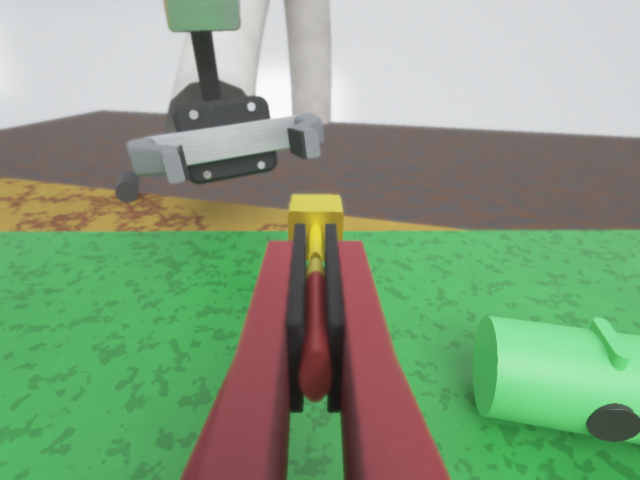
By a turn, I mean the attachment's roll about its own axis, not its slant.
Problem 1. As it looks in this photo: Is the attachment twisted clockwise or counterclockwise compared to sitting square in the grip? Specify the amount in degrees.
Clockwise, 1 degree

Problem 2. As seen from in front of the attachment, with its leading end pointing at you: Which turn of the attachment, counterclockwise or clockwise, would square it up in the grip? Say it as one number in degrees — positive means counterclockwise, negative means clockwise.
-1
